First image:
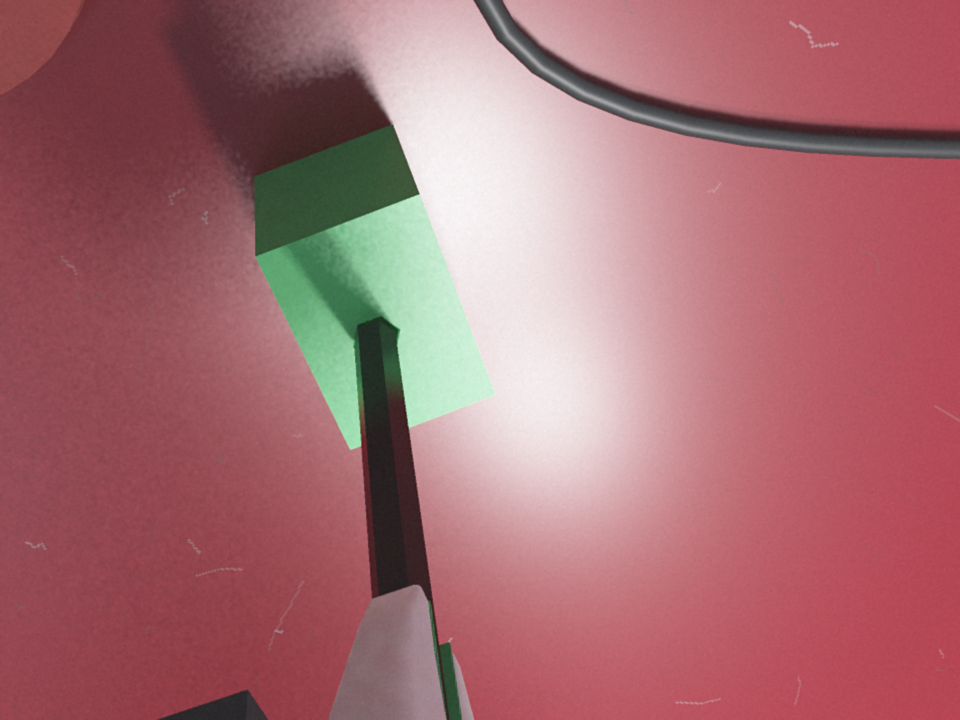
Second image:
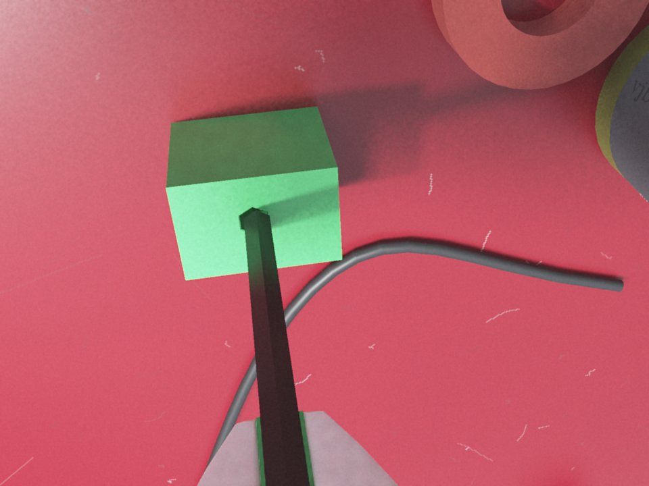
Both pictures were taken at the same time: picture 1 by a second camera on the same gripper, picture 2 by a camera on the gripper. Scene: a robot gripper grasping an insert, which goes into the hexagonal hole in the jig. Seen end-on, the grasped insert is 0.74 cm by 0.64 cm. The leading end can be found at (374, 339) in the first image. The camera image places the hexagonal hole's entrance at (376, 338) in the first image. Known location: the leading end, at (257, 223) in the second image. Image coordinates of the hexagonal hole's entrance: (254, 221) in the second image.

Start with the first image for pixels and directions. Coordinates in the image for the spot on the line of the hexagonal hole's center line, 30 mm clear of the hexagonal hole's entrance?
(398, 438)
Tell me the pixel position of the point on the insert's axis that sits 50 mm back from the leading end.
(395, 539)
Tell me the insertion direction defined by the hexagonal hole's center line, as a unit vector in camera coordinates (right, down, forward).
[-0.19, -0.50, 0.84]
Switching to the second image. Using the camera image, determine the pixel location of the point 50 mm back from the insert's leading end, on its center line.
(272, 356)
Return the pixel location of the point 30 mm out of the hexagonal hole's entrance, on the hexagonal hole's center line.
(263, 297)
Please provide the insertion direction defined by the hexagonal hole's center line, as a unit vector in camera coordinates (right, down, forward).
[-0.14, -0.57, 0.81]
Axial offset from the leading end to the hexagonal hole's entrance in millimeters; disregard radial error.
1 mm
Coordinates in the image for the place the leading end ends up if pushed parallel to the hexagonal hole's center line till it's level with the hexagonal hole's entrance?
(257, 220)
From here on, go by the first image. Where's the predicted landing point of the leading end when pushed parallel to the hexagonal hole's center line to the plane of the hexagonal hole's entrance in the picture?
(373, 335)
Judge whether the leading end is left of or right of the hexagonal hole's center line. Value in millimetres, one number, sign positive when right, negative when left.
0
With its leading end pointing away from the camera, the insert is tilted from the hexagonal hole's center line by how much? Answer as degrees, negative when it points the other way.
-1
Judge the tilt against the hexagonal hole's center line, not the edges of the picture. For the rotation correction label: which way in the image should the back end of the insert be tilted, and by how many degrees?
Right, 3°
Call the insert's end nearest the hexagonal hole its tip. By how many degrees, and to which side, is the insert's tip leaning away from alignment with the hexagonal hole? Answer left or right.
3 degrees, right
